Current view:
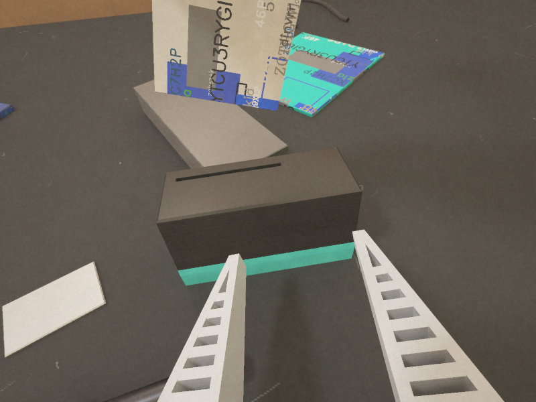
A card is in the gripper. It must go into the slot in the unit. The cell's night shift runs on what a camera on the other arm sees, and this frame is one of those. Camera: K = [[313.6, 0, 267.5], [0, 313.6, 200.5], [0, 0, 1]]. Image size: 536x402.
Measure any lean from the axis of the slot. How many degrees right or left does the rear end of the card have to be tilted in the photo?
16° left.
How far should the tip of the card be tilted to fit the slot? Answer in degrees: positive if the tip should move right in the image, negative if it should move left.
+16°
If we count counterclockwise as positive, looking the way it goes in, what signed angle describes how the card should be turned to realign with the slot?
4°
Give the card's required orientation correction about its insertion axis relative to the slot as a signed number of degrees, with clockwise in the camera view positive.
-4°
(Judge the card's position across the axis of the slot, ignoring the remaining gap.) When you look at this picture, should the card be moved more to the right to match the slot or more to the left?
left
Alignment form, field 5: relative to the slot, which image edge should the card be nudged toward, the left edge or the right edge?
Left edge
